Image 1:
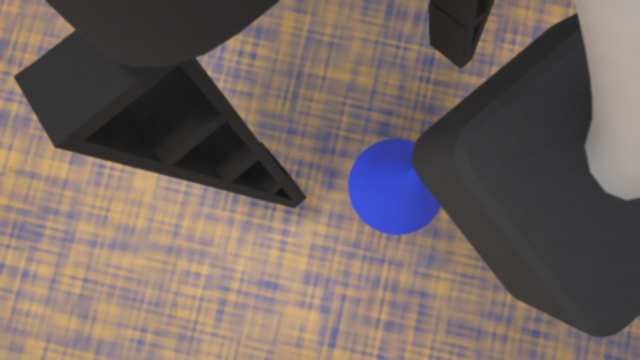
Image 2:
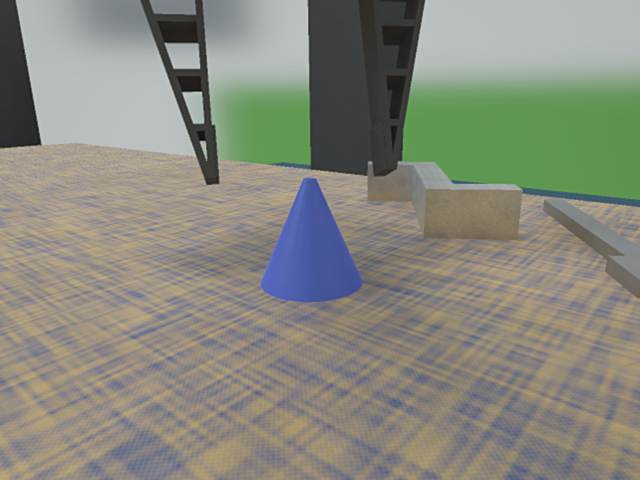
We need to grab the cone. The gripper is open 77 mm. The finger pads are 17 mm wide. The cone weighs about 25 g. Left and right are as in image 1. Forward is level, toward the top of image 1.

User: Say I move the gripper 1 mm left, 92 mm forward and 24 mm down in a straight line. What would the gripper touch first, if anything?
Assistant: The Z-shaped solid steel piece
